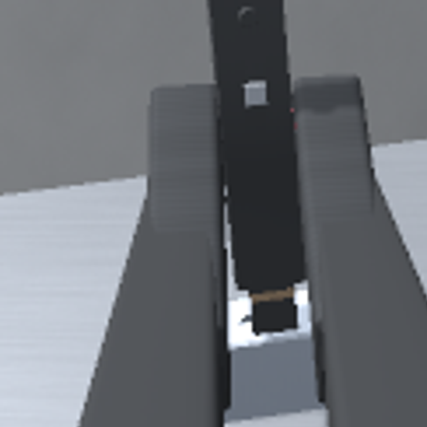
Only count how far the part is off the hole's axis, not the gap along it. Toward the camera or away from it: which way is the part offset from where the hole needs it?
Toward
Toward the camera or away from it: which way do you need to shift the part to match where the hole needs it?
Away
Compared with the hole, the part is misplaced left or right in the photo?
Right
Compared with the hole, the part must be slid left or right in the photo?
Left
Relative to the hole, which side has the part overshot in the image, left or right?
Right
